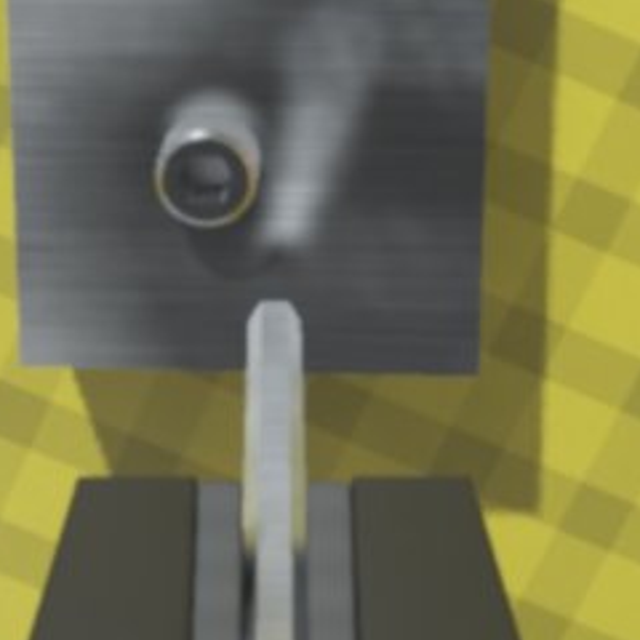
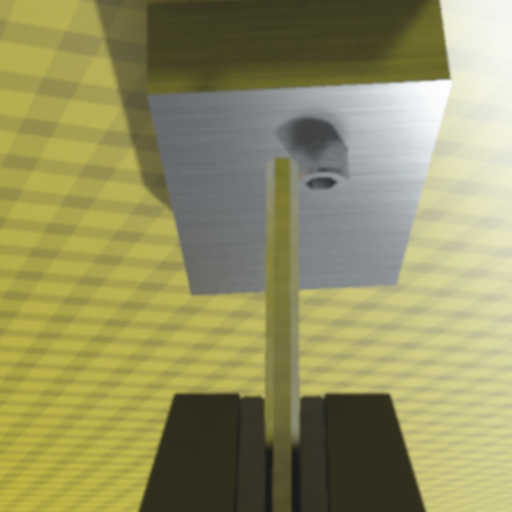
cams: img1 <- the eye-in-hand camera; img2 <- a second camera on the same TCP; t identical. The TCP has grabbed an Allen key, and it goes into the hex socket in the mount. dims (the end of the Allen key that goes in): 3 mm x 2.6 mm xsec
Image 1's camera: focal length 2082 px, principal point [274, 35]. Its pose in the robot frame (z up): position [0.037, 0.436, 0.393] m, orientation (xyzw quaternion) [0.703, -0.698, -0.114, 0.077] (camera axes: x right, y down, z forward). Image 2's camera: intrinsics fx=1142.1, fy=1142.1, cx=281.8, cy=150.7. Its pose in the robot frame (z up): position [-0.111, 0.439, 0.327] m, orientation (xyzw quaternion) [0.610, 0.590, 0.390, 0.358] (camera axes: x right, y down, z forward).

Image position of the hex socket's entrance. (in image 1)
[205, 180]
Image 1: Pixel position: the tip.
[274, 320]
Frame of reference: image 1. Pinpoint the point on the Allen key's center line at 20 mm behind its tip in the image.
[274, 481]
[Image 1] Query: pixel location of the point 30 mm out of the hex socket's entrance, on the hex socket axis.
[148, 405]
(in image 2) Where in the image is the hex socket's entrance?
[321, 183]
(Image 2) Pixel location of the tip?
[282, 161]
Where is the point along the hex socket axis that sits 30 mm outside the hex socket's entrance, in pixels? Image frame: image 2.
[344, 482]
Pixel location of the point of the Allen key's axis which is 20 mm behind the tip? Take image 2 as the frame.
[282, 366]
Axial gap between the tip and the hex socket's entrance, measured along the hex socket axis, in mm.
1.2 mm
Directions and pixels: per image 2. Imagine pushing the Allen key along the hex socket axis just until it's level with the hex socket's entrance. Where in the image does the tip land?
[281, 150]
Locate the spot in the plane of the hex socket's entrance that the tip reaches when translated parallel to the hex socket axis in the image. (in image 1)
[275, 311]
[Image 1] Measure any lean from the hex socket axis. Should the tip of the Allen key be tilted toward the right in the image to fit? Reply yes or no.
yes
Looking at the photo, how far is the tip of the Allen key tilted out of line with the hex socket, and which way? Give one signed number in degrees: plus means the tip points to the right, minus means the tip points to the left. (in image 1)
-3°
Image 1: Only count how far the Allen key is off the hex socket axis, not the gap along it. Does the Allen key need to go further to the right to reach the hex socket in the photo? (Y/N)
N
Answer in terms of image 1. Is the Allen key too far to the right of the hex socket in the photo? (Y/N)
Y
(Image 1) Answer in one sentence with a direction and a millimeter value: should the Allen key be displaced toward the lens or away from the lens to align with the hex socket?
It should be displaced 7.3 mm toward the lens.
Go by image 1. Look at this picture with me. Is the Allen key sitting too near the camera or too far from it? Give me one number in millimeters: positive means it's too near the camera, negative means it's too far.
-7.3 mm
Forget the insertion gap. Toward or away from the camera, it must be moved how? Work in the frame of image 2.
Away from the camera
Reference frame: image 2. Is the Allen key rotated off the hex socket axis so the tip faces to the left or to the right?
right
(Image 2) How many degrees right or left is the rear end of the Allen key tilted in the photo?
3° left.
